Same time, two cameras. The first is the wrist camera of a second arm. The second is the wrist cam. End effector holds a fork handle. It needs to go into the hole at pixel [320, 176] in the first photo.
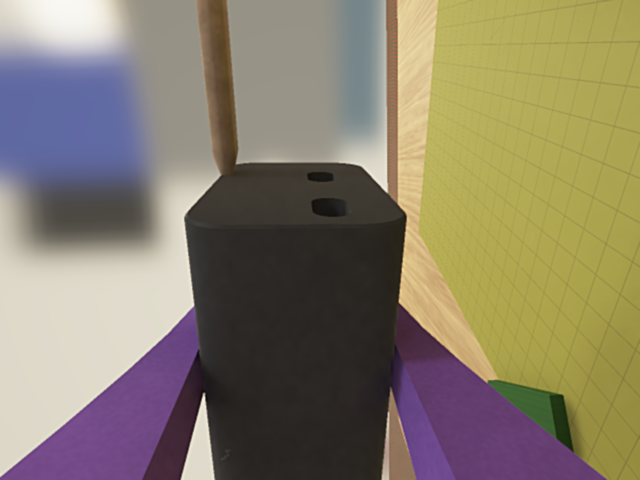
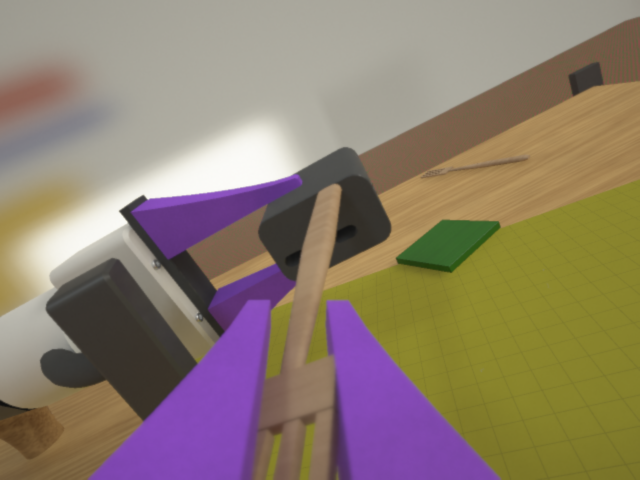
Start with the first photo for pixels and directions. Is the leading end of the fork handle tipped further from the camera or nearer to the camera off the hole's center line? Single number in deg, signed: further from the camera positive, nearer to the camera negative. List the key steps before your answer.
If it were straight, the fork handle would be seen about 80° from end-on
It's seen about 74° from end-on
Its rear end leans 80 - 74 = 6° nearer to the camera, so its leading end points further from the camera
Final answer: 6
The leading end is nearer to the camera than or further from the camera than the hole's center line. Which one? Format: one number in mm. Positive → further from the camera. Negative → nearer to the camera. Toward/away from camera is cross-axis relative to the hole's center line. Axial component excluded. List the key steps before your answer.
The first photo: leading end at x=227, y=171, hole at x=320, y=176
The second photo: leading end at x=330, y=189, hole at x=345, y=233
Let g be the gap along the axis, d the offset away from the first photo's camera, and s the offset to the right in the first photo
s ≈ -19.2 mm
In the first photo it looks 0.9 mm out along the axis: 0.98 g + 0.19 d + 0.02 s = 0.9
In the second photo it looks -3.0 mm across the axis (right is positive): 0.93 d + 0.38 s = -3.0
Solving: g = 0.4 mm, d = 4.6 mm
Final answer: 4.6
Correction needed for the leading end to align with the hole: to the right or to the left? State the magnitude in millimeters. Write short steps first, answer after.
Leading end at x=227, y=171, hole at x=320, y=176
Gap along the axis ≈ 0.5 mm
Pushed straight in, it lands at x=227, y=173
Its miss has a component of 92.7 px to the left
Scale that way ≈ 4.82 px/mm
Offset = 92.7 / 4.82 = 19.2 mm
Final answer: Right, 19.2 mm
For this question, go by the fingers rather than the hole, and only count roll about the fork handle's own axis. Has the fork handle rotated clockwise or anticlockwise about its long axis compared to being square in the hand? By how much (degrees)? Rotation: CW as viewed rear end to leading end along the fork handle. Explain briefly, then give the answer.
Across its leading end, its midline runs from x=221, y=171 to x=234, y=171
Square in the fingers, that would run from x=222, y=170 to x=232, y=172
So it's rolled about 32° anticlockwise
Final answer: Anticlockwise, 32°
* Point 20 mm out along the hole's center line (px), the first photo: x=322, y=70
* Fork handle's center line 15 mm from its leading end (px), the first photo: x=220, y=95
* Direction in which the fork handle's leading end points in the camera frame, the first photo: [-0.02, 0.89, 0.45]
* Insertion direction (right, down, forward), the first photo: [-0.01, 0.94, 0.35]
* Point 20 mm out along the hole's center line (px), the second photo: x=348, y=255
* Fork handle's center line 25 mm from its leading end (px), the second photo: x=324, y=214
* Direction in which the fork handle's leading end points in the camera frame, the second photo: [0.09, -0.45, 0.89]
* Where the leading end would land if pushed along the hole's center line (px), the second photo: x=330, y=189
